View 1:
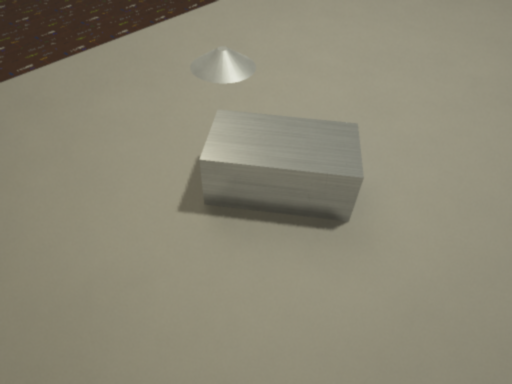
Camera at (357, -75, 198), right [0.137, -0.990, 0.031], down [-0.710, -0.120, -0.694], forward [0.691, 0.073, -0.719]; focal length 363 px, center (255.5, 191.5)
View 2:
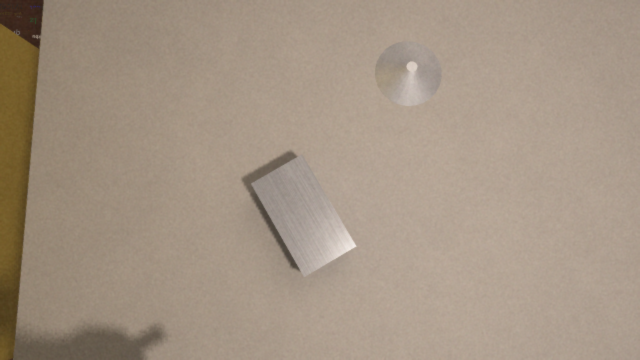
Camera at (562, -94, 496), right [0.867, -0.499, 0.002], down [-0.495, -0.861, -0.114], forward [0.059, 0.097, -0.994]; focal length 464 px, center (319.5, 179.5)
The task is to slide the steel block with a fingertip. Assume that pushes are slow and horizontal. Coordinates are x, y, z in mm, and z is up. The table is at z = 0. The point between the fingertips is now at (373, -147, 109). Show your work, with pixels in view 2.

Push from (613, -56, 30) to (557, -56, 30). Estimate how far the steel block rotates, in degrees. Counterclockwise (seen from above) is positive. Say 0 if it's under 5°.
Center of mass: (303, 215)
Path: (343, 174) to (295, 202)
Looking along the push, its line passes 15 mm right of the center of mass.
Pushing on the right turns it counterclockwise.
Answer: 15
